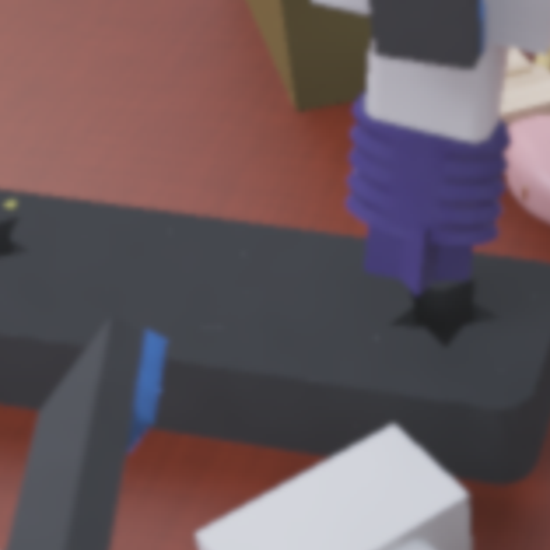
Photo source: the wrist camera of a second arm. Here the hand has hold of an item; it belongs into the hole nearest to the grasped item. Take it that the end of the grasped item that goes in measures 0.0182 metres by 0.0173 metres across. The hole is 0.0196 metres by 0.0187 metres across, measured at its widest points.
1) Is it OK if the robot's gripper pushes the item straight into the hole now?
Not yet. Tilt the item's upper end 9° left and 5° toward the camera, pivoting on its leading end. Shift the item 4 mm right and 1 mm toward the camera. Then guide it straight in.
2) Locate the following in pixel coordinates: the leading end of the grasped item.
(416, 267)
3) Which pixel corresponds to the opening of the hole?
(443, 310)
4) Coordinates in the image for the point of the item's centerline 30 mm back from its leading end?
(433, 112)
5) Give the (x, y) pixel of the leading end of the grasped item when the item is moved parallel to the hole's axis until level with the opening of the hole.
(420, 308)
